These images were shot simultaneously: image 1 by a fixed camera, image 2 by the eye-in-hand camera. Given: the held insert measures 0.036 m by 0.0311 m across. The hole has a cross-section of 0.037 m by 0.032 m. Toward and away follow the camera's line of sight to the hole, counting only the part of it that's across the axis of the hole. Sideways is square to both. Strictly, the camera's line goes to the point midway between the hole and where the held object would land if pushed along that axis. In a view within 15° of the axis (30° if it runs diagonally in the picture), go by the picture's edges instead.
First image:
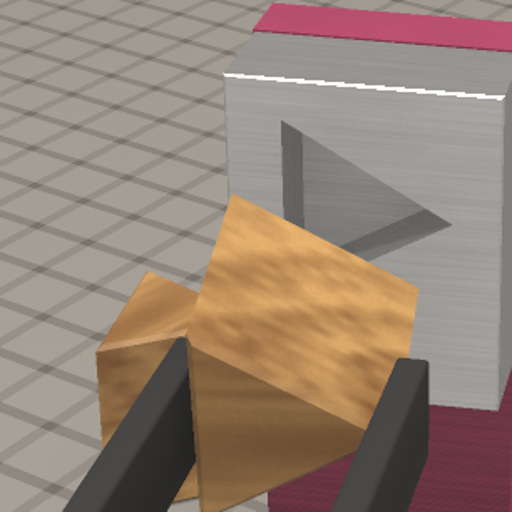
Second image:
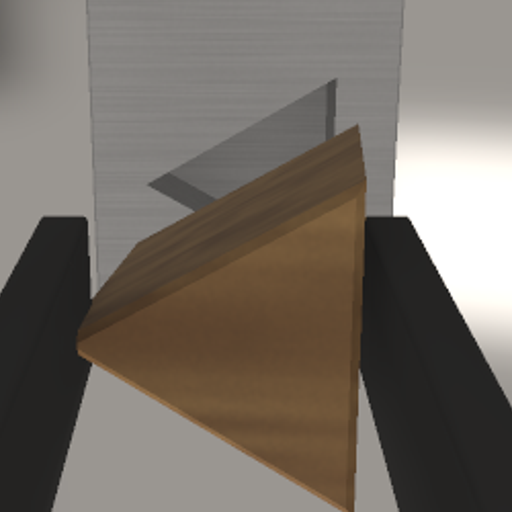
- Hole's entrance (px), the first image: (339, 215)
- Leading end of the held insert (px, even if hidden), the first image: (299, 281)
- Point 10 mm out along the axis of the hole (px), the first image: (326, 239)
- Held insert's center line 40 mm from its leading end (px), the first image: (263, 423)
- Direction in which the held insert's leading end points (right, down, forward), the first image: [-0.01, -0.47, 0.88]
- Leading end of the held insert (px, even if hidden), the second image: (281, 245)
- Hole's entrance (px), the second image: (270, 184)
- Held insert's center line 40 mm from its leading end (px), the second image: (258, 343)
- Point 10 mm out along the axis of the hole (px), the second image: (273, 201)
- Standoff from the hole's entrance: 28.2 mm
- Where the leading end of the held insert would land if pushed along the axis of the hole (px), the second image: (272, 191)
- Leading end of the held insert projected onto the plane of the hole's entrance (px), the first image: (338, 209)
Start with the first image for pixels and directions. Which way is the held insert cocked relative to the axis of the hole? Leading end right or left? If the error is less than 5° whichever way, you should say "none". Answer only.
Left
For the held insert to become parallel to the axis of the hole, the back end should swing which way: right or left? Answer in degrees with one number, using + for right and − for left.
-8
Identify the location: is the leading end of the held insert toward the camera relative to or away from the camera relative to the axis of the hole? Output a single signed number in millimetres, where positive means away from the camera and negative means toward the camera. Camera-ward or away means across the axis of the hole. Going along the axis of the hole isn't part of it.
-0.9
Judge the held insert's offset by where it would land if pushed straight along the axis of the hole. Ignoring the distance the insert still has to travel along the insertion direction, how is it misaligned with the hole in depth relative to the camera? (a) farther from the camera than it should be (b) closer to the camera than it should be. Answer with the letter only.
b
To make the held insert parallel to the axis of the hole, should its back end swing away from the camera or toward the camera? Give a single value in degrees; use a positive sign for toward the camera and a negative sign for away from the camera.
1
